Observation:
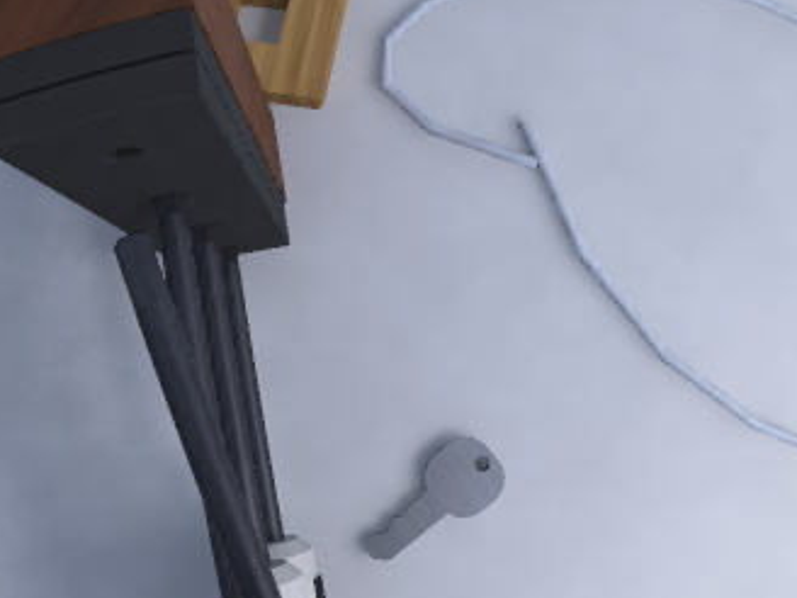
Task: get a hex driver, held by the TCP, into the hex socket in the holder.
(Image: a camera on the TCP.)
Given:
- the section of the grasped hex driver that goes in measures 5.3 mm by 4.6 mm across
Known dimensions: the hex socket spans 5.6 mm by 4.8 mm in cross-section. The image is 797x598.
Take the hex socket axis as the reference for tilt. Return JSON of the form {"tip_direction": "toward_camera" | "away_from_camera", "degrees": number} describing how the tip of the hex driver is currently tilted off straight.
{"tip_direction": "away_from_camera", "degrees": 3}
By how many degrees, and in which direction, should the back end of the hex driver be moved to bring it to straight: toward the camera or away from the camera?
3°, away from the camera
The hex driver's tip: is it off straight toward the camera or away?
Away, by 3°.
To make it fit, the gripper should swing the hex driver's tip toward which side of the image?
Right
